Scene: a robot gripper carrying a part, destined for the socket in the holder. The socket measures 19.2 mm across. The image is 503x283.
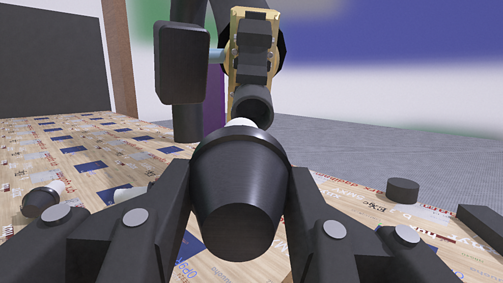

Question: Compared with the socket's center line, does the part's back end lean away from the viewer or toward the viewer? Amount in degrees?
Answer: Toward, 11°
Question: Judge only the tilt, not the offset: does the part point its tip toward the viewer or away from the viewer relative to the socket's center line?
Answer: Away
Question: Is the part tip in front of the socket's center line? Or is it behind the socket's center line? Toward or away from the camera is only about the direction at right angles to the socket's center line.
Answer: Behind
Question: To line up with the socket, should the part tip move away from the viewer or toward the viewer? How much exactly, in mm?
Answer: Toward, 4.9 mm
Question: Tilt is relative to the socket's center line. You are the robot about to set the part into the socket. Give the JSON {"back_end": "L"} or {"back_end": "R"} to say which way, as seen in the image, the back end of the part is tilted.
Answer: {"back_end": "R"}
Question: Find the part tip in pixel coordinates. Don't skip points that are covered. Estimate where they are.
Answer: (240, 135)
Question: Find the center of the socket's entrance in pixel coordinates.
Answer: (252, 115)
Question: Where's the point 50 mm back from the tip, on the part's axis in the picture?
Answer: (239, 188)
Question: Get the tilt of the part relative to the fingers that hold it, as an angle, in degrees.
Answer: 11°
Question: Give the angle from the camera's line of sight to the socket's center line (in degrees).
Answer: 25°
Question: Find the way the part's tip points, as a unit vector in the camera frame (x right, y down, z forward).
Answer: [-0.04, -0.33, 0.94]
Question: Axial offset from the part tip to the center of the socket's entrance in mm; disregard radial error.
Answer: 13.2 mm
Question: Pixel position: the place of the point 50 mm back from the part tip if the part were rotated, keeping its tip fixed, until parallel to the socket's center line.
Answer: (233, 212)
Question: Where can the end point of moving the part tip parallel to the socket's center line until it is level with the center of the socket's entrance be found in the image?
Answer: (241, 123)
